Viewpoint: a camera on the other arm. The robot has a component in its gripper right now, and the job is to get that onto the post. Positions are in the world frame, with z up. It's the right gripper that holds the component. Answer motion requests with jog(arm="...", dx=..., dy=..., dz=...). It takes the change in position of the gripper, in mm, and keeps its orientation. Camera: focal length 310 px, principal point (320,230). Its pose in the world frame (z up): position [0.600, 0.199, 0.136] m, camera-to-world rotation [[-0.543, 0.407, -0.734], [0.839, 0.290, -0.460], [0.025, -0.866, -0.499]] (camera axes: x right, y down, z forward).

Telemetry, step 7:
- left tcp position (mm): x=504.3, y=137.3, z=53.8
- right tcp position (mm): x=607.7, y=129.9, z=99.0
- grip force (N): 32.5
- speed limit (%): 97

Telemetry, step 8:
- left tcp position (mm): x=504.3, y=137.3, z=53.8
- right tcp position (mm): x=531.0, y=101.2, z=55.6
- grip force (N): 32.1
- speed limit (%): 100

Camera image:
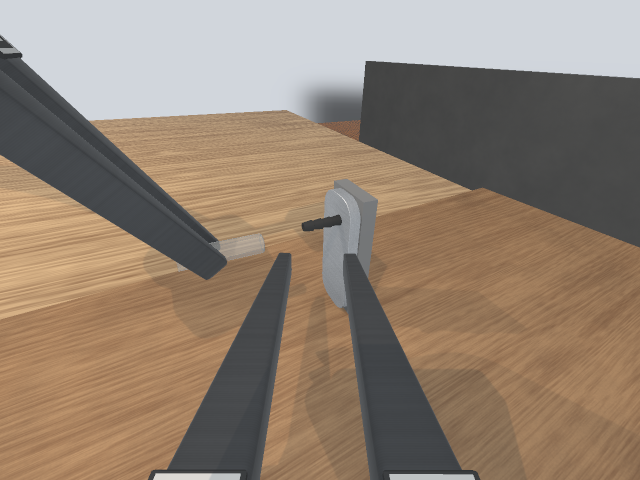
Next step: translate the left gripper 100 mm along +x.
jog(arm="left", dx=100.0, dy=0.0, dz=0.0)

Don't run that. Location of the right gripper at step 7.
x=607.7, y=129.9, z=99.0

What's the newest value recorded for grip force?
32.1 N
